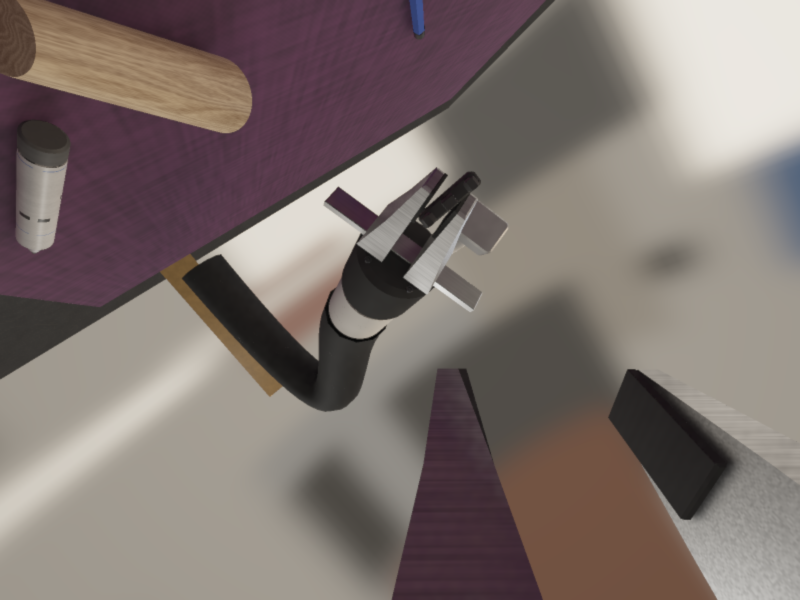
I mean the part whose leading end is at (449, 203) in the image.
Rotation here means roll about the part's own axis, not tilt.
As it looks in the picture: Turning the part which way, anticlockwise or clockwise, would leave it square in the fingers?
Anticlockwise

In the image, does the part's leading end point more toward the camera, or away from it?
Toward
